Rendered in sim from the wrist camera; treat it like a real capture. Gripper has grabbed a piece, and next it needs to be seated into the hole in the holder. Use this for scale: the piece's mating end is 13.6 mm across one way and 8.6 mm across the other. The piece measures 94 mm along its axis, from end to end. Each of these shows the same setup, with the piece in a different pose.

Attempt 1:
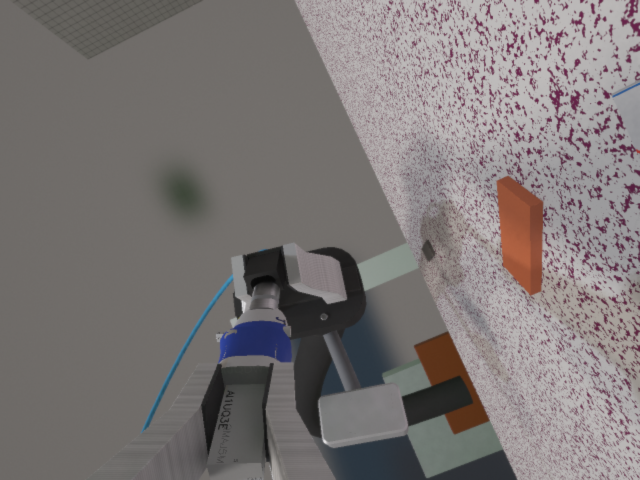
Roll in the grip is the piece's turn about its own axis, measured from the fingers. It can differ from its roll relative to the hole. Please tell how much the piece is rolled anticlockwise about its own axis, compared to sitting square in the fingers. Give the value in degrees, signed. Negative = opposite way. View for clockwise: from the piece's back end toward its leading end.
0
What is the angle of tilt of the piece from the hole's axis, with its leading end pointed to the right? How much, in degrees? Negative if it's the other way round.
-2
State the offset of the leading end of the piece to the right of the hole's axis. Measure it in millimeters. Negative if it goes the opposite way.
2.5
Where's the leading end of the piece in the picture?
(267, 286)

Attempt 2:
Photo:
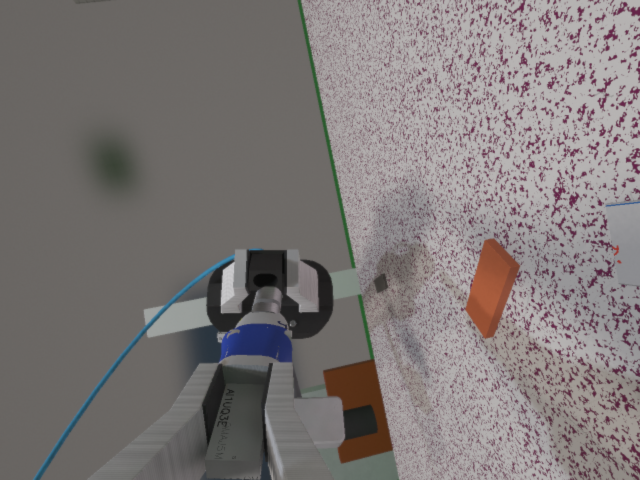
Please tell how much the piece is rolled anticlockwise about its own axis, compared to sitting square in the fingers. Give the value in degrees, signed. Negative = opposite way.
-3
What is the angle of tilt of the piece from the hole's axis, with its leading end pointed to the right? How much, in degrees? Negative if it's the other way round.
4
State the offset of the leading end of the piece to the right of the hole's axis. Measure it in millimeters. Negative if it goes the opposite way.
2.9
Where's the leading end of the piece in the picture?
(270, 291)

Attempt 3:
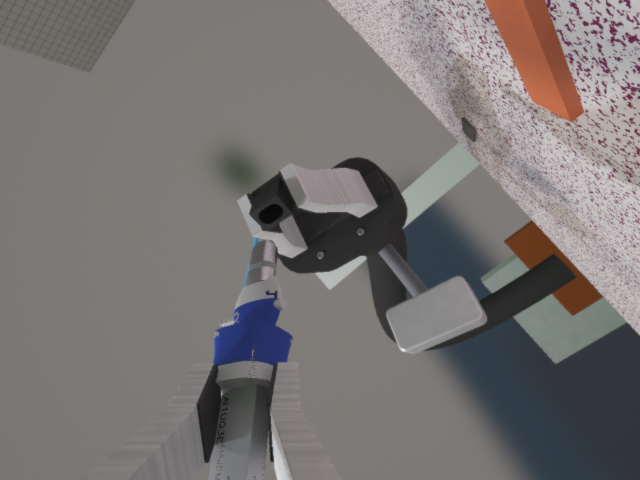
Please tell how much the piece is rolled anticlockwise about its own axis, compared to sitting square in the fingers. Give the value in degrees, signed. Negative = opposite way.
30
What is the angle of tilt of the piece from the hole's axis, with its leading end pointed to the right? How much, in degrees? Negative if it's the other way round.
-4
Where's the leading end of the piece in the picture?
(265, 244)

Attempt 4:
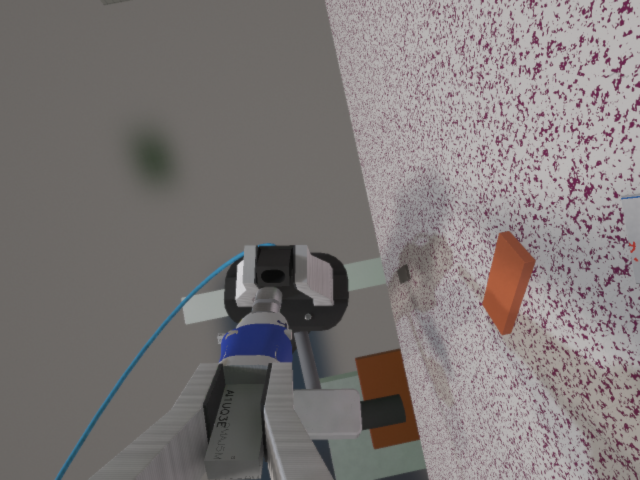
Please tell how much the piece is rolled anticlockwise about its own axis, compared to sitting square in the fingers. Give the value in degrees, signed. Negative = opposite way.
0
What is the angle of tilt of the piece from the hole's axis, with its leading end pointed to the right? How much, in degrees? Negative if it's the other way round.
0
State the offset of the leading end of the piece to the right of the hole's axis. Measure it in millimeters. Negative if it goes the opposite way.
0.0
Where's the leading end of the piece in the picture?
(270, 291)
